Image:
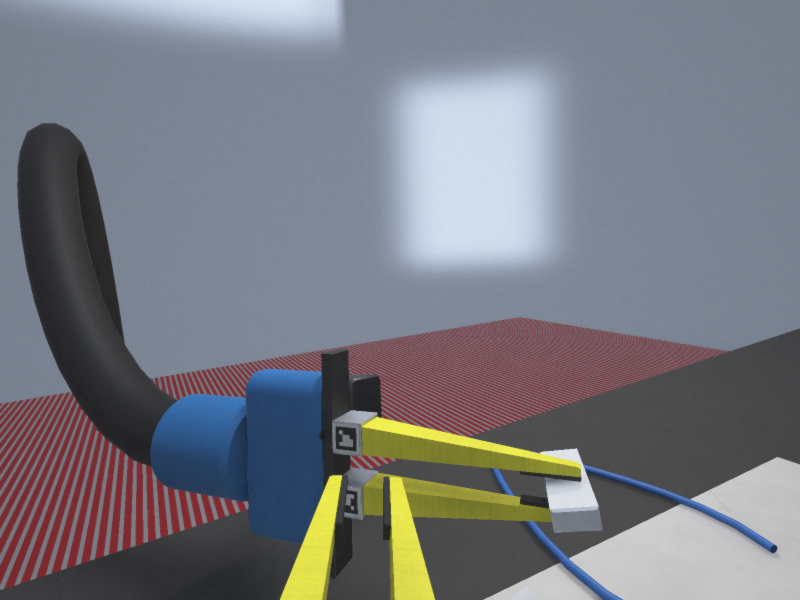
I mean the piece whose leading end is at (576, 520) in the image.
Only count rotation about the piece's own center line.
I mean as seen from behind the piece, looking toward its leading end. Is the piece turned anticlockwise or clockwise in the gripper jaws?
Clockwise
